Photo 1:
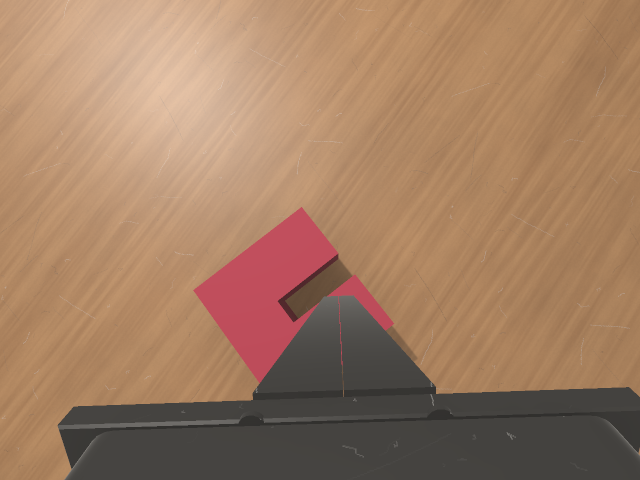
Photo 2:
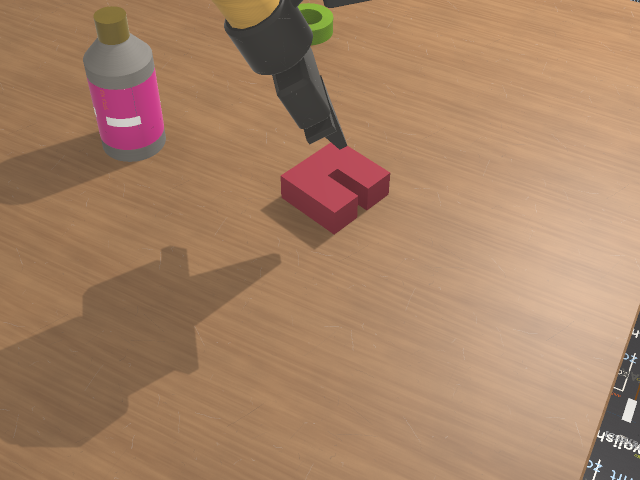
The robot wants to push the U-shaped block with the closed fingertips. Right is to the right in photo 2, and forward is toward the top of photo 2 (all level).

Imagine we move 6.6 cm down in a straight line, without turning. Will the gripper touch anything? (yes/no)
yes
